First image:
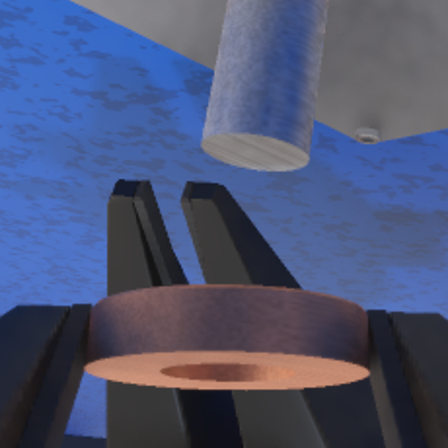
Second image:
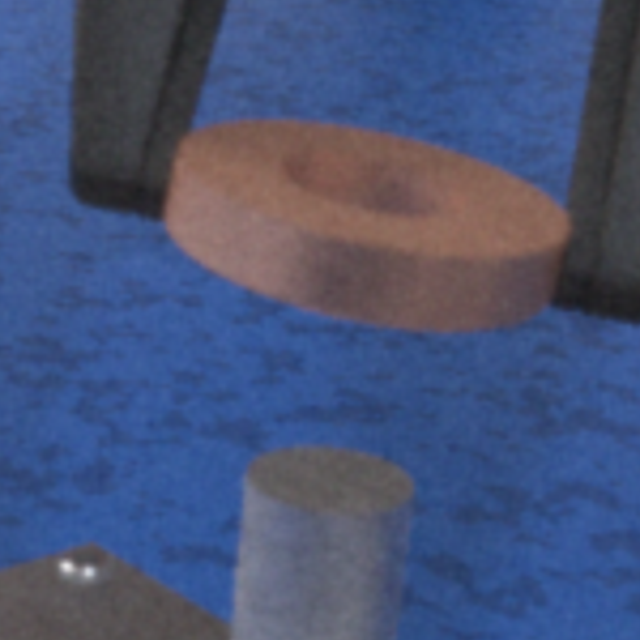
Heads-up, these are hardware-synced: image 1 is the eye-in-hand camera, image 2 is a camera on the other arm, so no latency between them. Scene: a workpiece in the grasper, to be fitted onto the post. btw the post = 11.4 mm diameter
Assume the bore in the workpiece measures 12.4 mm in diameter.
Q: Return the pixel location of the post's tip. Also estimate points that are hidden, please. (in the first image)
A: (254, 152)
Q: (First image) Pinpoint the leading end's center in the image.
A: (230, 312)
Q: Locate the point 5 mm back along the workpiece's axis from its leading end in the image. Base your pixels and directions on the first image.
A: (227, 371)
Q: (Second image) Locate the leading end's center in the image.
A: (354, 255)
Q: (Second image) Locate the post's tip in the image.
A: (329, 479)
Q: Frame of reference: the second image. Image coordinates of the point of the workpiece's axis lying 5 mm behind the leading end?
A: (372, 185)
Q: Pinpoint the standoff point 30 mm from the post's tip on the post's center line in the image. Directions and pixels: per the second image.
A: (375, 51)
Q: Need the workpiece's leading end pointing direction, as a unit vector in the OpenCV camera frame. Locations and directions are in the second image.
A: [-0.14, 0.90, 0.42]
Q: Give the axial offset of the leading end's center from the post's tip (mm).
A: 16 mm
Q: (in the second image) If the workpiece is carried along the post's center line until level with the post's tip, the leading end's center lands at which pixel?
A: (331, 470)
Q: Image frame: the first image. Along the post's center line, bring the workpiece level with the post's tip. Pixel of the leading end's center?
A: (255, 148)
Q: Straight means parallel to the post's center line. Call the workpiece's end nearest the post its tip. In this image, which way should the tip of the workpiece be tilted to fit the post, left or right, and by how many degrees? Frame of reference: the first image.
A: Right, 7 degrees
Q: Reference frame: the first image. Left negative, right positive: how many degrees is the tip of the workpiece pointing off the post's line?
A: -7°
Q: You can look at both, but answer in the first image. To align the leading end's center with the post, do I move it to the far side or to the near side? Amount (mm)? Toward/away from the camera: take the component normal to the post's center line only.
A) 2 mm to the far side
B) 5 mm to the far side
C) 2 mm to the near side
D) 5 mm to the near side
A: A
